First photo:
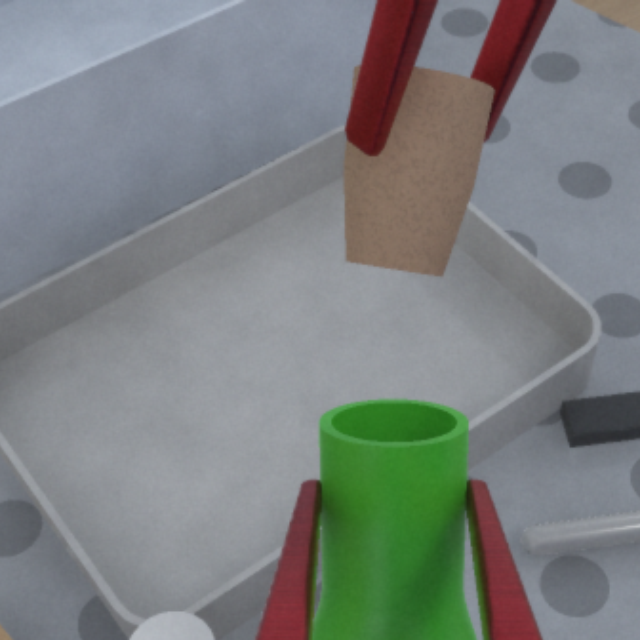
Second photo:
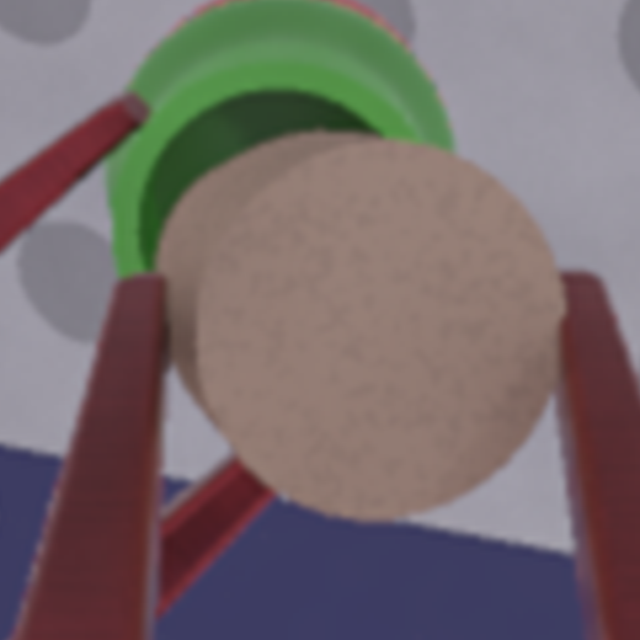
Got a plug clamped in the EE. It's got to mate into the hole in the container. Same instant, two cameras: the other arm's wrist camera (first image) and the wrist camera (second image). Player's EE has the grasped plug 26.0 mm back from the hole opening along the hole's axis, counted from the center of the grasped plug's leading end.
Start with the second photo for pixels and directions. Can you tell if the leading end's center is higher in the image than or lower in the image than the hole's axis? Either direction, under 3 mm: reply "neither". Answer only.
neither

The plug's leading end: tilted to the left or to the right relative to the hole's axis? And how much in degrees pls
13 degrees left

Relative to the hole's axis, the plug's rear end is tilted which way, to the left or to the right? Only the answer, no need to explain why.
right

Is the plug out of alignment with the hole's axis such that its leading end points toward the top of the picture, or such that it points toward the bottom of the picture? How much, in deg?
0 degrees
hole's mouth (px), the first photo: x=394, y=421
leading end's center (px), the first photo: x=394, y=269
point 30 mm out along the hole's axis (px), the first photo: x=395, y=244
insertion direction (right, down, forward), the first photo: [0.00, 0.94, 0.35]
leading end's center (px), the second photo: x=272, y=269
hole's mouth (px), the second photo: x=277, y=228
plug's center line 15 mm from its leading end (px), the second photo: x=324, y=298
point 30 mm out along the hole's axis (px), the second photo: x=274, y=276
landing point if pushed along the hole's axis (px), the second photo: x=275, y=228
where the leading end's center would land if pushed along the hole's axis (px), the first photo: x=393, y=421
